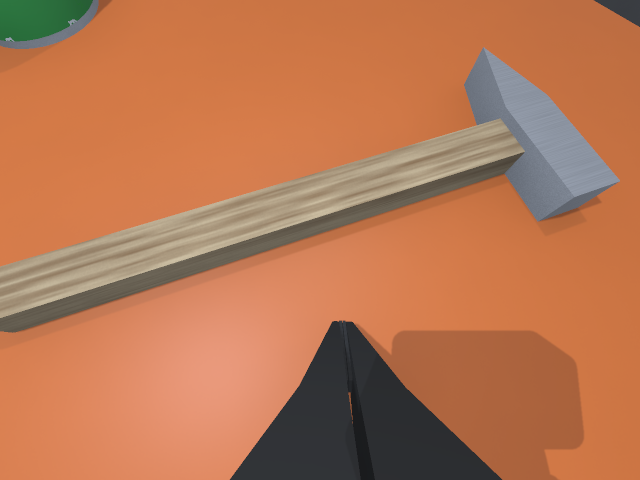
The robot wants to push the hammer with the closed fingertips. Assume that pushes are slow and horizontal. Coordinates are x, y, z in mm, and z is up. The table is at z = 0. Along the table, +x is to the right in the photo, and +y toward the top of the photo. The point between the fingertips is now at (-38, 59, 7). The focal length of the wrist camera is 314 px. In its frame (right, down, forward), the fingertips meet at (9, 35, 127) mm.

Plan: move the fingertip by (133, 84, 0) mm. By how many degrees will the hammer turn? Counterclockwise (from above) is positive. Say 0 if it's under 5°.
44

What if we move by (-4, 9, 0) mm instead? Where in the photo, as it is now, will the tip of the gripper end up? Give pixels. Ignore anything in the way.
(332, 302)

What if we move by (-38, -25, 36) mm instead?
(211, 406)
